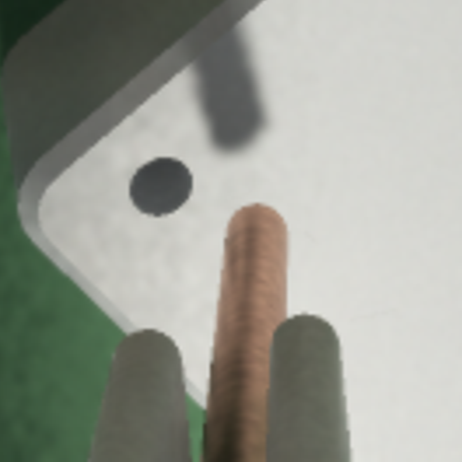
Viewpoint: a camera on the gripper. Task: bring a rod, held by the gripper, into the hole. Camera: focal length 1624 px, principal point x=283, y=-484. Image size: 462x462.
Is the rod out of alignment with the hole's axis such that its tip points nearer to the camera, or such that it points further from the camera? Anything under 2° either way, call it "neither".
further

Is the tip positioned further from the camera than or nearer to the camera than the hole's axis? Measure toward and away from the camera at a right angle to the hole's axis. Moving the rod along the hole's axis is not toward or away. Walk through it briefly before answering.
Tip at x=256, y=235, hole at x=161, y=186
Gap along the axis ≈ 6.3 mm
Pushed straight in, it lands at x=240, y=193
Its miss has a component of 36.0 px further from the camera
Scale that way ≈ 10.22 px/mm
Offset = 36.0 / 10.22 = 3.5 mm
Answer: further

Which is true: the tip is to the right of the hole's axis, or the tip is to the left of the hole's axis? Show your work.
Tip at x=256, y=235, hole at x=161, y=186
Gap along the axis ≈ 6.3 mm
Pushed straight in, it lands at x=240, y=193
Its miss has a component of 73.7 px to the right
Scale that way ≈ 11.76 px/mm
Offset = 73.7 / 11.76 = 6.3 mm
Answer: right
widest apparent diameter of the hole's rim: 66 px
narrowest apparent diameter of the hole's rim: 56 px
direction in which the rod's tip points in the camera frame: [0.01, 0.04, 1.00]
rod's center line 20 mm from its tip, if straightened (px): x=318, y=400
